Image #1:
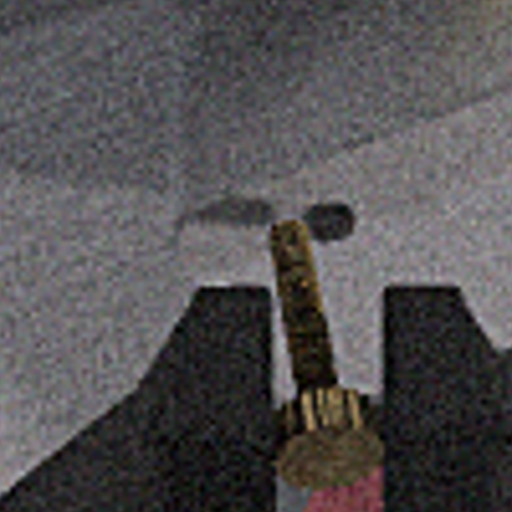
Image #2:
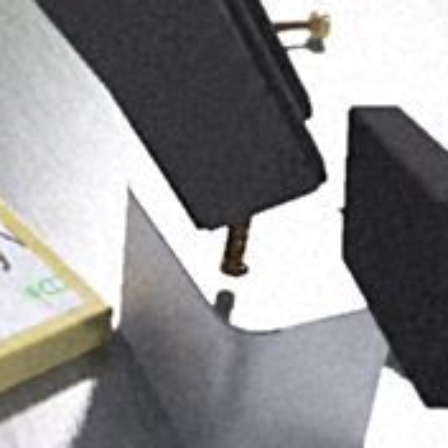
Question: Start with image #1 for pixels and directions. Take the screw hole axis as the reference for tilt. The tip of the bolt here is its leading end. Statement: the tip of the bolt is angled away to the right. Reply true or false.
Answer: false
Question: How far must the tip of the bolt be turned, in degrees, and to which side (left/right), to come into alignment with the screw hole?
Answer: 4 degrees, right
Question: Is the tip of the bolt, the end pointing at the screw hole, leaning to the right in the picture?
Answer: No
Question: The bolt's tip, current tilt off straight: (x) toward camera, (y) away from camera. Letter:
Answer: x
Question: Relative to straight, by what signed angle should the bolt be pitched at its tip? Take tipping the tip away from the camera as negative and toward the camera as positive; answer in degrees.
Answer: -4°
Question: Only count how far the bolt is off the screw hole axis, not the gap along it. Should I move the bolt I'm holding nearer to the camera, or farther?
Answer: I should move it farther.
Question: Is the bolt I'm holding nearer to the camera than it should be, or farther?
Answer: It's nearer than it should be.
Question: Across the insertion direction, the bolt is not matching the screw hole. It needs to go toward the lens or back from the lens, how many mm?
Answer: Back from the lens, 1.3 mm.
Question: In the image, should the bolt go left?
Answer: No
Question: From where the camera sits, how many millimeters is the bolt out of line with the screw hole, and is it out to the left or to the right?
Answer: 3.9 mm, to the left
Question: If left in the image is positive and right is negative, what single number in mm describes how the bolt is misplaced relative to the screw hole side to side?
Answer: +3.9 mm
